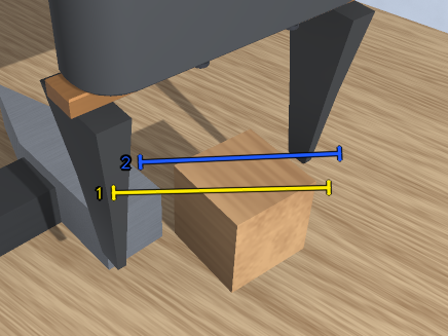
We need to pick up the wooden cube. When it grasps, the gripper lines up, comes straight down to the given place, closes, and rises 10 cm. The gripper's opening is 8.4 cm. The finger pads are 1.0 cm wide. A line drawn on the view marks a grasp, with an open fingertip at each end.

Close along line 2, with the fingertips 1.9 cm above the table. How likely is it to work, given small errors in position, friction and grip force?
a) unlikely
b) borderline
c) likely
a
